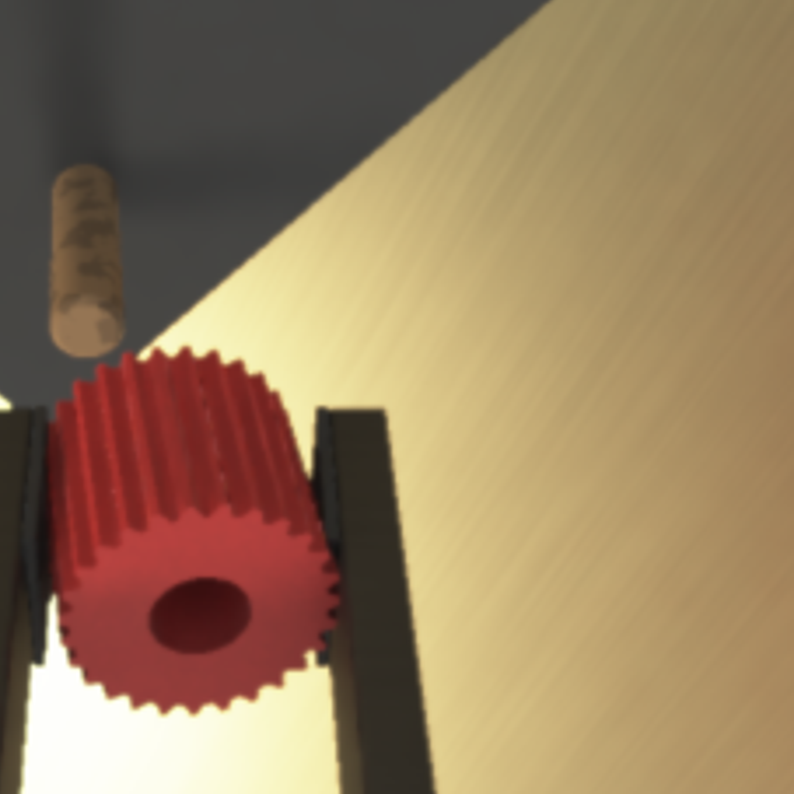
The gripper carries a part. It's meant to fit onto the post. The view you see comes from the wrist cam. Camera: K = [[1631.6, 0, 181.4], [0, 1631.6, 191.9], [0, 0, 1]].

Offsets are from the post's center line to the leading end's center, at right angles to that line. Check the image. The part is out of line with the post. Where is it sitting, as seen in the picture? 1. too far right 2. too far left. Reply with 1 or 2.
1
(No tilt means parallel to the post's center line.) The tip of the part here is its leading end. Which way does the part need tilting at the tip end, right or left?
Right
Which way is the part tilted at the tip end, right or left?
Left
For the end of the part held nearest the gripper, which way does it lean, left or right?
right
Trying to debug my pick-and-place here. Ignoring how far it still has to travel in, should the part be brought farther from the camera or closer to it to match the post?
Farther
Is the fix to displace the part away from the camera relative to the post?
Yes
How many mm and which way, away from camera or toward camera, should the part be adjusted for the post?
2.9 mm away from the camera.
